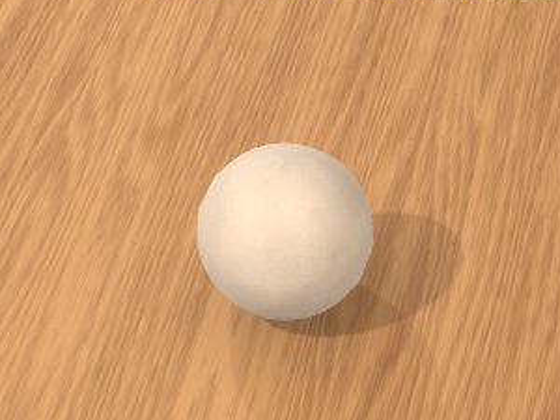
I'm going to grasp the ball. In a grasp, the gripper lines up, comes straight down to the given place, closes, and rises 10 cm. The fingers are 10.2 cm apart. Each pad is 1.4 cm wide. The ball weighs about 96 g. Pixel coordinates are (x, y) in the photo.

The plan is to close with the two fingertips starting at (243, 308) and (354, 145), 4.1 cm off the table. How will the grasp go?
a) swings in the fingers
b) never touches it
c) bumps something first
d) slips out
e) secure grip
e
